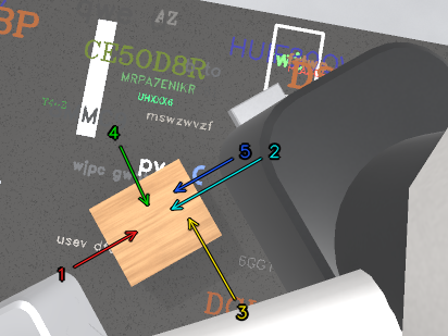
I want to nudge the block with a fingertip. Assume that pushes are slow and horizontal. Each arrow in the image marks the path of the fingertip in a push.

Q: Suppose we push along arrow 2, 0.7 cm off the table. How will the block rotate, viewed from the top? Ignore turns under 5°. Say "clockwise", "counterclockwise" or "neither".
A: neither
